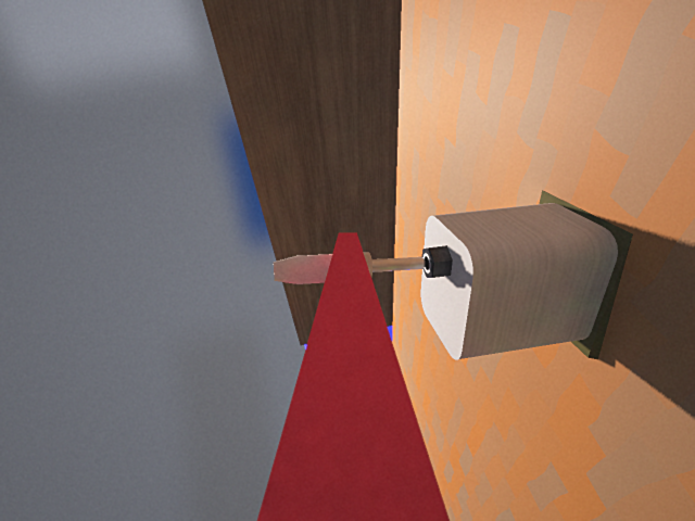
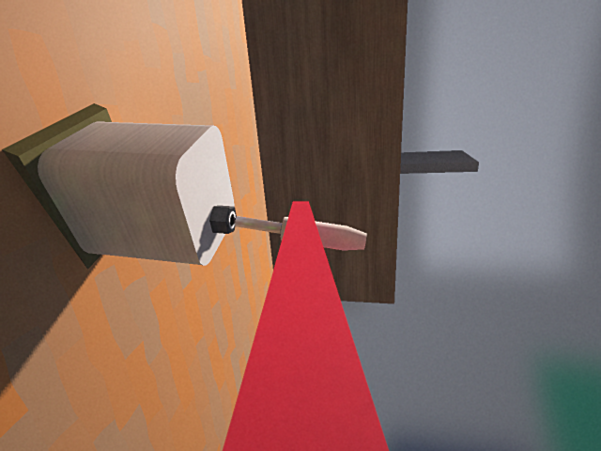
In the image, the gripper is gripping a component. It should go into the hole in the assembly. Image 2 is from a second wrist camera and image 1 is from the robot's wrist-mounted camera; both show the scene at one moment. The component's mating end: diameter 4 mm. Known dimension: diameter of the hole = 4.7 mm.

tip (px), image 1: (423, 262)
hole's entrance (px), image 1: (426, 263)
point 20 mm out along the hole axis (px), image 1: (366, 270)
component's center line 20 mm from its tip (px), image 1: (362, 266)
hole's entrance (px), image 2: (232, 220)
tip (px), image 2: (235, 221)
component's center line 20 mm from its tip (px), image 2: (288, 229)
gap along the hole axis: 1.2 mm
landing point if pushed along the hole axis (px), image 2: (232, 220)
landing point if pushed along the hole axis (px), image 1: (426, 262)

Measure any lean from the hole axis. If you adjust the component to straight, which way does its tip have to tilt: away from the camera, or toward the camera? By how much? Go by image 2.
Away from the camera, 2 degrees

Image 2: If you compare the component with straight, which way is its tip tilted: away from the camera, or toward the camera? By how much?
Toward the camera, 2 degrees

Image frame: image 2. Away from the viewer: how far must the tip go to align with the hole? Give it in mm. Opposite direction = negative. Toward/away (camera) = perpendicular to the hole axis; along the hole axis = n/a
-0.1

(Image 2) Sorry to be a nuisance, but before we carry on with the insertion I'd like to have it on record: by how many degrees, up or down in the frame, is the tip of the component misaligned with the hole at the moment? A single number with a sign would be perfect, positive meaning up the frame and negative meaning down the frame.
+4°

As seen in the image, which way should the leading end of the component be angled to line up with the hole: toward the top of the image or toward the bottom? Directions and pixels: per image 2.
bottom
